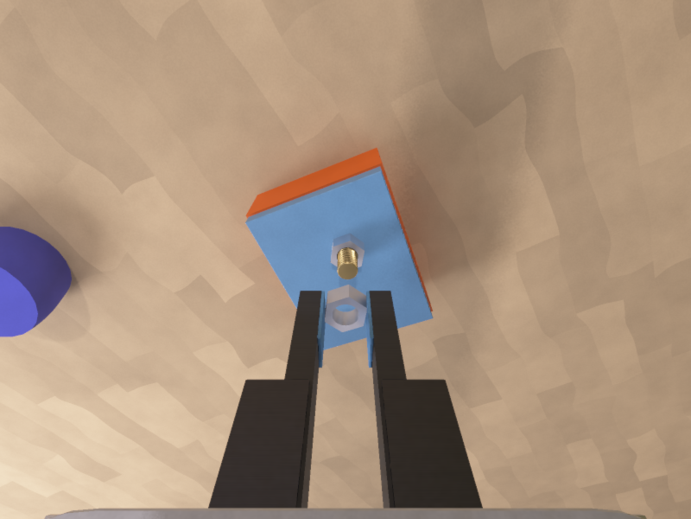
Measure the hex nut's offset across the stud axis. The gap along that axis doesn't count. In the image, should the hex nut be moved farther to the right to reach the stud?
Yes

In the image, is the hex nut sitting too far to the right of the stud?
No

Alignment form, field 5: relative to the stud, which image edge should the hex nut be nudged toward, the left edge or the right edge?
Right edge
